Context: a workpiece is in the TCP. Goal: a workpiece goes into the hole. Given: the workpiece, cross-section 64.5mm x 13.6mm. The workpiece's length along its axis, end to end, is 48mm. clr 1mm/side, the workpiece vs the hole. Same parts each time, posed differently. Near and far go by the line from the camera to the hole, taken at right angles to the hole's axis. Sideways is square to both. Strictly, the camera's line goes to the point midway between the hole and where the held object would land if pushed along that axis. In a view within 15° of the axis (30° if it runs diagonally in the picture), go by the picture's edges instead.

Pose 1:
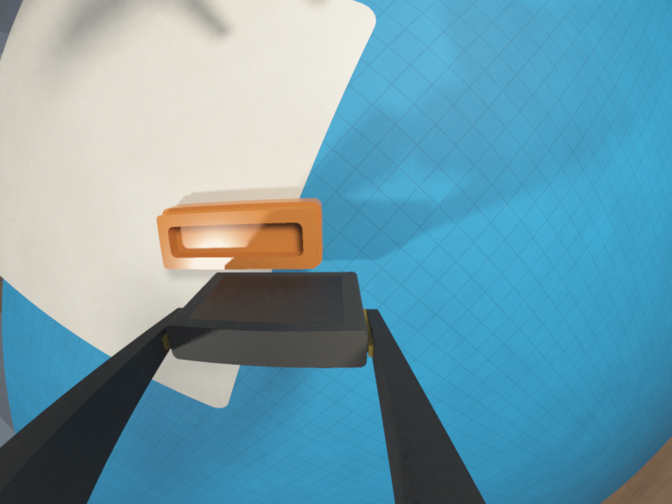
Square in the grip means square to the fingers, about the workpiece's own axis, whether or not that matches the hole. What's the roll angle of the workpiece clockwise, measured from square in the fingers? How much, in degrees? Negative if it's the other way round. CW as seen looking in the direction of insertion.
0
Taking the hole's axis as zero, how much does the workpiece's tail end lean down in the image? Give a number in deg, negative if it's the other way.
0
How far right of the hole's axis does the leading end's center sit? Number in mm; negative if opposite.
24.7
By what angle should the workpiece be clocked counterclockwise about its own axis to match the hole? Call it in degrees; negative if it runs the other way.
0
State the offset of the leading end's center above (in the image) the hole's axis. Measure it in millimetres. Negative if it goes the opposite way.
-19.3
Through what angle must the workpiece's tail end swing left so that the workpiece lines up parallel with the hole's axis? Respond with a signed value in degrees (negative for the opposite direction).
0
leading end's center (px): (284, 286)
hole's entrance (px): (231, 241)
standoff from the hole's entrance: 6.2 mm

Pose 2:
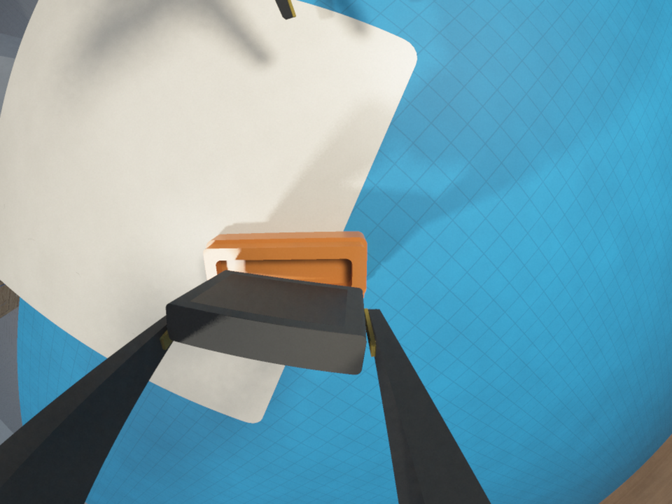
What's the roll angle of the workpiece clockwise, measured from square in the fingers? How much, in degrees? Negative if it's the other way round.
7
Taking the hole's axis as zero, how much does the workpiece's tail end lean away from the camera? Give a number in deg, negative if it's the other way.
-5
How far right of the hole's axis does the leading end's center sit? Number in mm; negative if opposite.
5.9
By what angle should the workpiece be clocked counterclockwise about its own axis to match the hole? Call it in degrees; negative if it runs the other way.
7
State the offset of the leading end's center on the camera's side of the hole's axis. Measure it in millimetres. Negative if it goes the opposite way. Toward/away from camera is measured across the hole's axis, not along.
-2.5
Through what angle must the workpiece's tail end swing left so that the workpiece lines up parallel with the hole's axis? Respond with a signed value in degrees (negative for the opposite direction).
-7
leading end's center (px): (289, 293)
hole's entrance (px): (282, 275)
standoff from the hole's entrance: 11.0 mm

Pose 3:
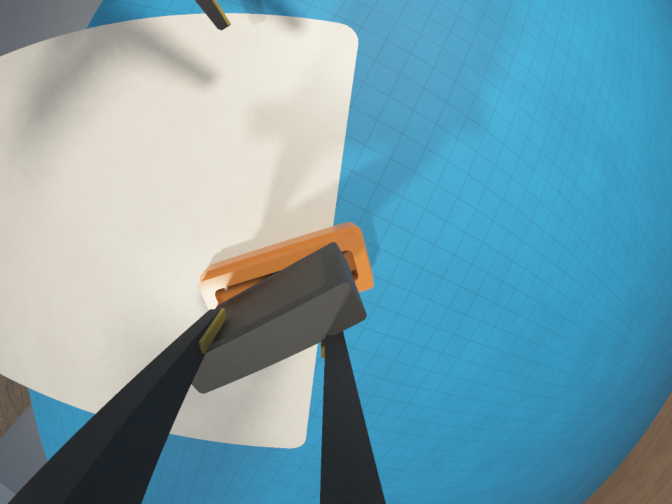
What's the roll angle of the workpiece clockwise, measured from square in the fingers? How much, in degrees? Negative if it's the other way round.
-28
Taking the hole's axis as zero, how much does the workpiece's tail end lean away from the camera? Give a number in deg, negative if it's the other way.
2
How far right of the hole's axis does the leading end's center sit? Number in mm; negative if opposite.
-2.9
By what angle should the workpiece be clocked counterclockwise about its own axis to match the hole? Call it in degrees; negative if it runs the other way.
-13
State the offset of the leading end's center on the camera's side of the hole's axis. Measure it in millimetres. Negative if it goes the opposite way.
-0.5
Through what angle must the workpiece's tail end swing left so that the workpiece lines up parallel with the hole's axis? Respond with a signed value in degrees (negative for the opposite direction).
-3
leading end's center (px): (278, 288)
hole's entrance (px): (285, 286)
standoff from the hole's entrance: 2.2 mm

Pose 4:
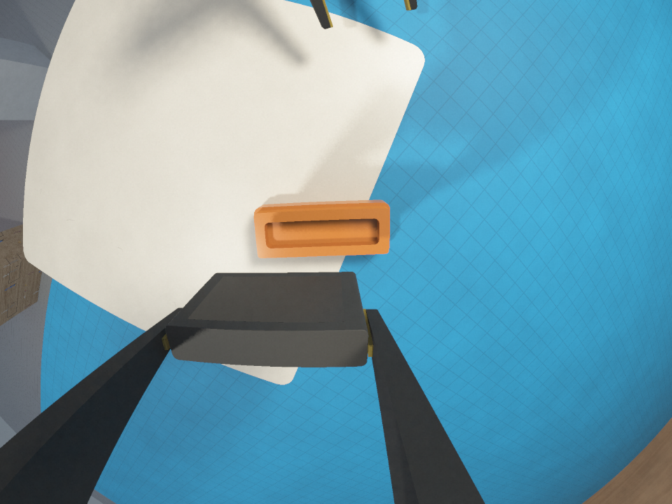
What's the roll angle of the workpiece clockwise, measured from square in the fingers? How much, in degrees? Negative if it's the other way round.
0
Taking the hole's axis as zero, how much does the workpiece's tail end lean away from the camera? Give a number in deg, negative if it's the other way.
0
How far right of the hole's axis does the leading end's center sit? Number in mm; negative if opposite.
-11.9
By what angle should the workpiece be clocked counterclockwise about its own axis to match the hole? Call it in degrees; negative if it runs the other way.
1
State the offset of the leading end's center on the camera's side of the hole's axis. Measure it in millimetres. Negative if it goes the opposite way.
-16.7
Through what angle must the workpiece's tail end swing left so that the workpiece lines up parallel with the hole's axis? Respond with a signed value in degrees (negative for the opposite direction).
0
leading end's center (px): (282, 286)
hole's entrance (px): (321, 233)
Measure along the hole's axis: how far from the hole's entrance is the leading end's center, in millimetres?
Unclear from nearly end-on: about 36 to 54 mm. A look from the side would settle it.

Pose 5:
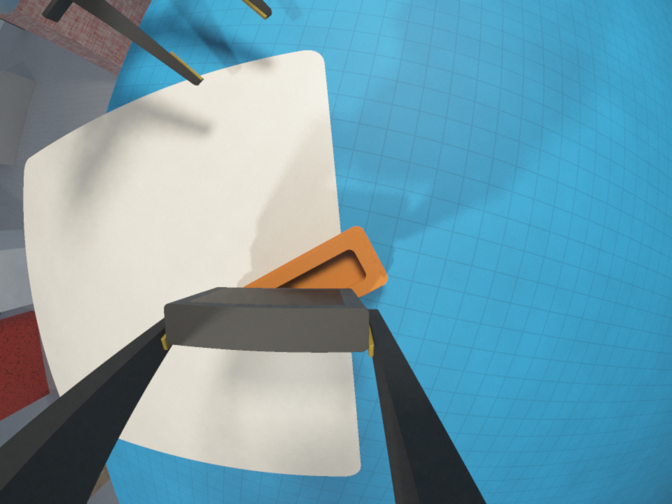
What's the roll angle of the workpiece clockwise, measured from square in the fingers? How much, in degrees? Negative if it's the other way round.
1
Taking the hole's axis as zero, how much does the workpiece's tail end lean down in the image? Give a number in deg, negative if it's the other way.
-5
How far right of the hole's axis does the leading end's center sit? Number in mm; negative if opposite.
-5.5
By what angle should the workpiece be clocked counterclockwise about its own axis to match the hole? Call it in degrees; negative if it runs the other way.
28
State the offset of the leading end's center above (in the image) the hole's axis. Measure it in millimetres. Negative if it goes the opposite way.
-2.2
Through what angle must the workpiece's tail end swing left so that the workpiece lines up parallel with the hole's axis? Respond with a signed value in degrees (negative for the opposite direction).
8
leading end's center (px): (281, 303)
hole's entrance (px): (296, 296)
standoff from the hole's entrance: 5.4 mm

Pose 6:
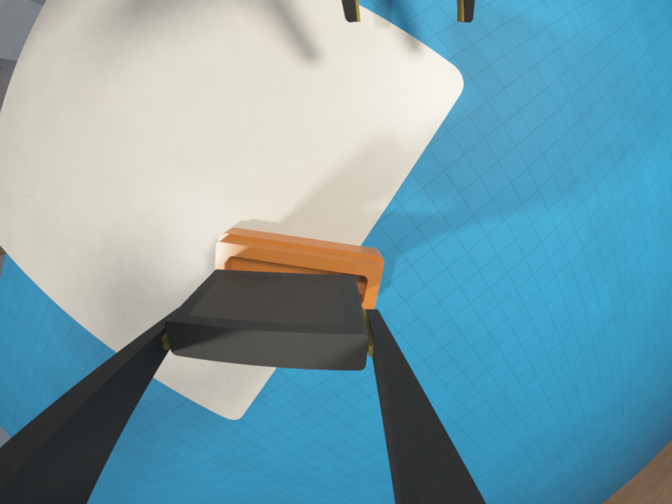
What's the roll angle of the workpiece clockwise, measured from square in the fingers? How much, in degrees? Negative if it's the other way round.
3
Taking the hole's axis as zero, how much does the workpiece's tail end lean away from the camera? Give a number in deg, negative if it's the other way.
0
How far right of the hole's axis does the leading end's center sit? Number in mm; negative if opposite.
-4.5
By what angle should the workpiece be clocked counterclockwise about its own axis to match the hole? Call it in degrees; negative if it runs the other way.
-6
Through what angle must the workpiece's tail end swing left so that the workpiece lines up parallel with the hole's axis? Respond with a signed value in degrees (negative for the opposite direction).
0
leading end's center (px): (282, 286)
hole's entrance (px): (295, 281)
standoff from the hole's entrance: 6.6 mm

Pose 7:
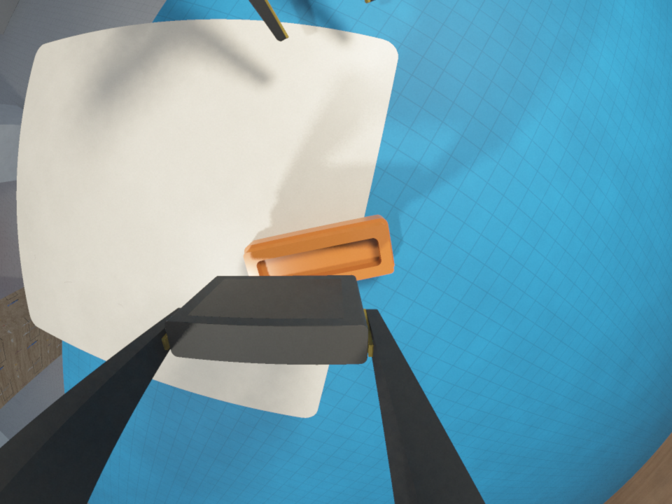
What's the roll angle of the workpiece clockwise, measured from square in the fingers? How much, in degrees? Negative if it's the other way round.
0
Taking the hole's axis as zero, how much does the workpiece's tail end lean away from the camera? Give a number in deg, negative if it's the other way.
-2
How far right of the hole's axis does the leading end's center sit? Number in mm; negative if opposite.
-12.8
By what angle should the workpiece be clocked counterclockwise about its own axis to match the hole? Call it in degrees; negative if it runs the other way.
11
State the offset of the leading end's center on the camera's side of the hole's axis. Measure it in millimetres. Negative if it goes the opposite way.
-7.1
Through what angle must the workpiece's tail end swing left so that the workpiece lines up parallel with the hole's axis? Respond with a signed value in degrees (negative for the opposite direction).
-1
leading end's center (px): (283, 290)
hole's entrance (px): (318, 263)
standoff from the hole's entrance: 29.0 mm

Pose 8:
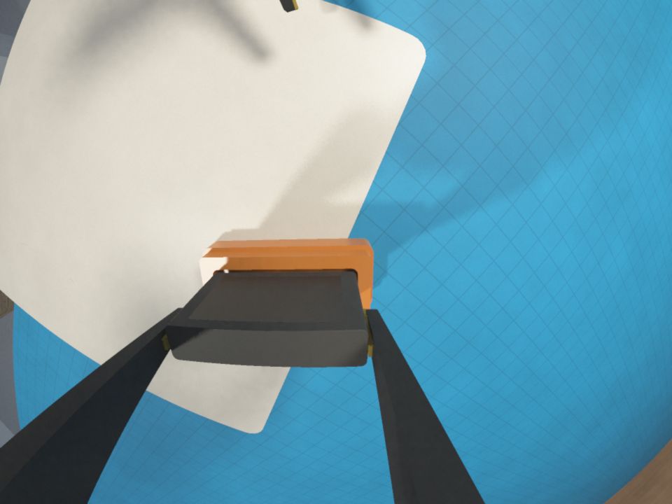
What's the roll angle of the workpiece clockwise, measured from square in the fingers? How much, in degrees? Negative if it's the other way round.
0
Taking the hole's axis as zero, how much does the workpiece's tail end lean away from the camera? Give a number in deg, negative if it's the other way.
0
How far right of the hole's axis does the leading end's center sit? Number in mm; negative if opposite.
0.0
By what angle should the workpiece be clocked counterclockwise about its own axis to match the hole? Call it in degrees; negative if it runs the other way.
0
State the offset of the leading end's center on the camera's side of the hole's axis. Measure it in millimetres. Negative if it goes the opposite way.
0.0
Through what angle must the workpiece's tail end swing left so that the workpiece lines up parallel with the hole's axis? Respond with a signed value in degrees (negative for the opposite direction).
0
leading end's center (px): (282, 286)
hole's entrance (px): (283, 285)
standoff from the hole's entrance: 1.1 mm
